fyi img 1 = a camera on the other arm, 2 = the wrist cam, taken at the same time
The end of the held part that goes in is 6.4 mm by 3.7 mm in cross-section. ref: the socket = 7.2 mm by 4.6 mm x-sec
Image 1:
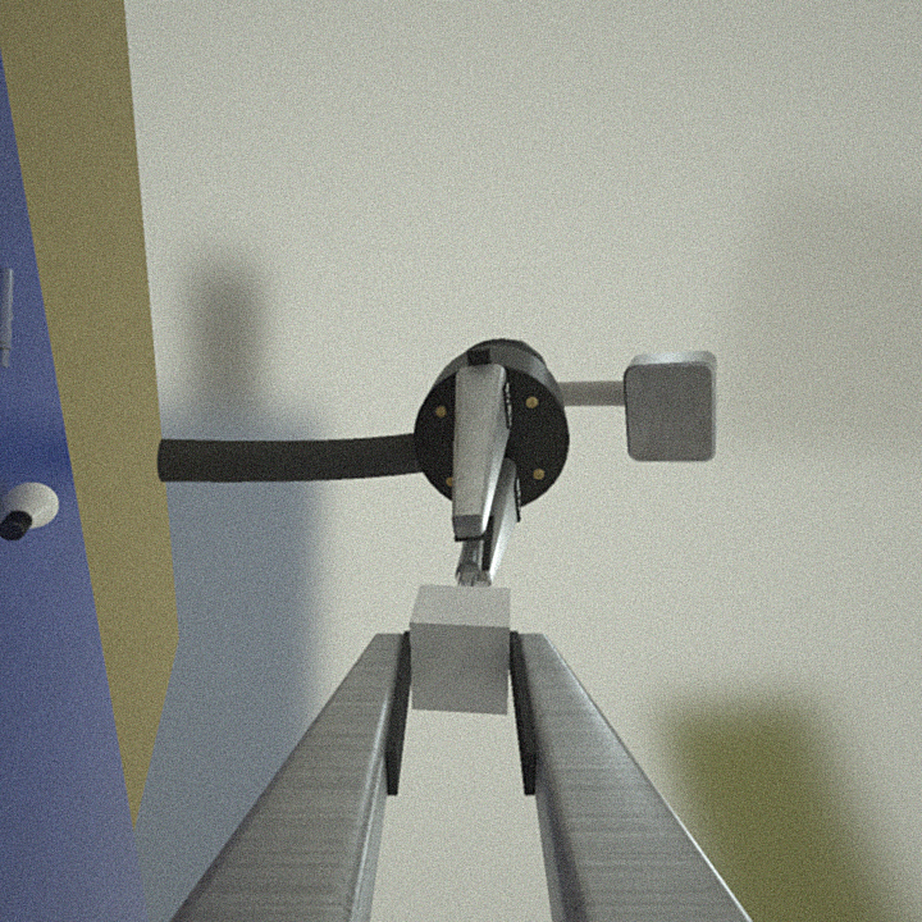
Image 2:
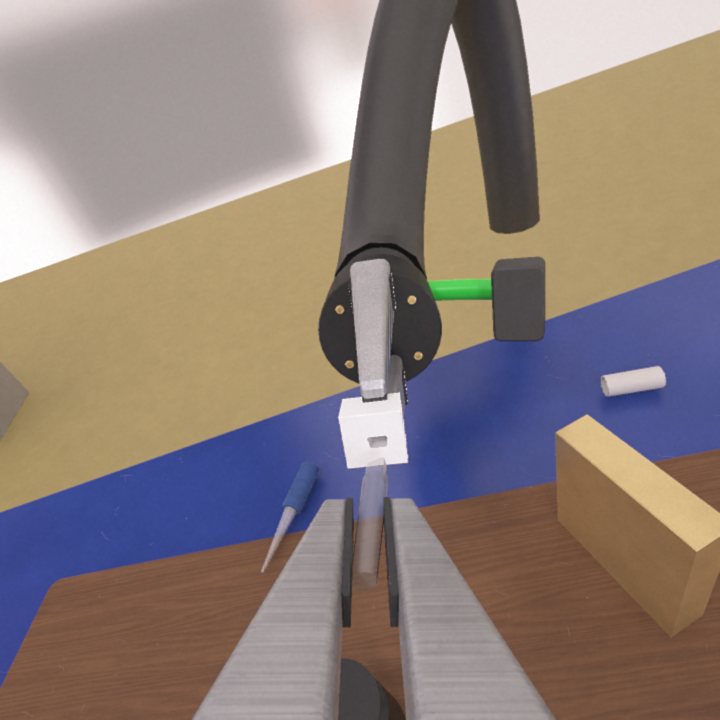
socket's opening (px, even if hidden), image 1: (461, 621)
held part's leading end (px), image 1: (464, 590)
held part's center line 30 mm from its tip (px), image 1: (473, 543)
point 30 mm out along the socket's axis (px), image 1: (470, 561)
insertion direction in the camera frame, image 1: [-0.08, 0.31, -0.95]
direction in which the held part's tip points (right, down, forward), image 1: [-0.09, 0.27, -0.96]
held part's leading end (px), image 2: (377, 464)
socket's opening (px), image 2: (378, 442)
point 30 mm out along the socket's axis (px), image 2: (376, 492)
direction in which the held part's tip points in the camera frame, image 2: [0.10, -0.33, 0.94]
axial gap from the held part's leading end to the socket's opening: 14 mm
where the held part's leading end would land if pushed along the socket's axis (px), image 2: (378, 443)
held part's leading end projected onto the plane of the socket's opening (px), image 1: (460, 621)
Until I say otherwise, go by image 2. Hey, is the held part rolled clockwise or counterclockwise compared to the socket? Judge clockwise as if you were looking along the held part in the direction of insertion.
counterclockwise
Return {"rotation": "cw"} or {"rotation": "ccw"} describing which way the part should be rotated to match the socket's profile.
{"rotation": "cw"}
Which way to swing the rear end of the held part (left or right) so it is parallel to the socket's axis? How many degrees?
right, 3 degrees
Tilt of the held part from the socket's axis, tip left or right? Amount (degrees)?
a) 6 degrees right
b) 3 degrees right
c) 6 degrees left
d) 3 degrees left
b
